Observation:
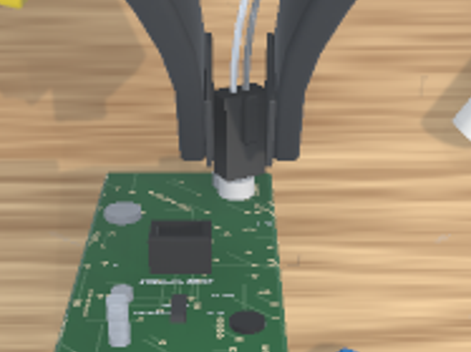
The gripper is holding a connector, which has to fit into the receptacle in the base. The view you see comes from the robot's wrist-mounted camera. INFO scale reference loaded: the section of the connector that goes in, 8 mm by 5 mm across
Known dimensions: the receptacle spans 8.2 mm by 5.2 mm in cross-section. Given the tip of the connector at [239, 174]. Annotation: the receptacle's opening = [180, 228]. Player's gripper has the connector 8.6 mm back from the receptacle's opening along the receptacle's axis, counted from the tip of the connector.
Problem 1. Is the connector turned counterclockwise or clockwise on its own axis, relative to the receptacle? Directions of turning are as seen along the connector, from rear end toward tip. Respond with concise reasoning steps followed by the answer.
Across its tip, its midline runs from [220, 178] to [258, 170]
Matched to the receptacle, that would run from [217, 174] to [261, 174]
So it's rolled about 30° counterclockwise
Answer: counterclockwise
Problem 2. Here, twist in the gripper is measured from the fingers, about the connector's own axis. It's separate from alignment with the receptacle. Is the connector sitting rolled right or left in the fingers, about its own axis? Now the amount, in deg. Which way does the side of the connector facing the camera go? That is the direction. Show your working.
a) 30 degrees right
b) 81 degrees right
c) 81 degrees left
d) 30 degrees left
Across its tip, its midline runs from [220, 178] to [258, 170]
Square in the fingers, that would run from [217, 174] to [261, 174]
So it's rolled about 30° right
Answer: a
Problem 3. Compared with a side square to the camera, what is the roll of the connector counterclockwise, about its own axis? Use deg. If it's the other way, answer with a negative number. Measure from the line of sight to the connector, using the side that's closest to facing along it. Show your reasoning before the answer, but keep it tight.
Across its tip, its midline runs from [220, 178] to [258, 170]
Square to the camera, that would run from [217, 174] to [261, 174]
So it's rolled about 30° counterclockwise
Answer: 30
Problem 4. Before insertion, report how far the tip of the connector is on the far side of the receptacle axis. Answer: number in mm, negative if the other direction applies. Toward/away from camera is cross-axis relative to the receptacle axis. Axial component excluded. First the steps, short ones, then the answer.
Tip at [239, 174], receptacle at [180, 228]
Gap along the axis ≈ 8.6 mm
Pushed straight in, it lands at [239, 217]
Its miss has a component of 10.3 px farther from the camera
Scale that way ≈ 2.31 px/mm
Offset = 10.3 / 2.31 = 4.5 mm
Answer: 4.5
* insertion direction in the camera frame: [-0.01, 0.85, 0.52]
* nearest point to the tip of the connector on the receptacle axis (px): [178, 184]
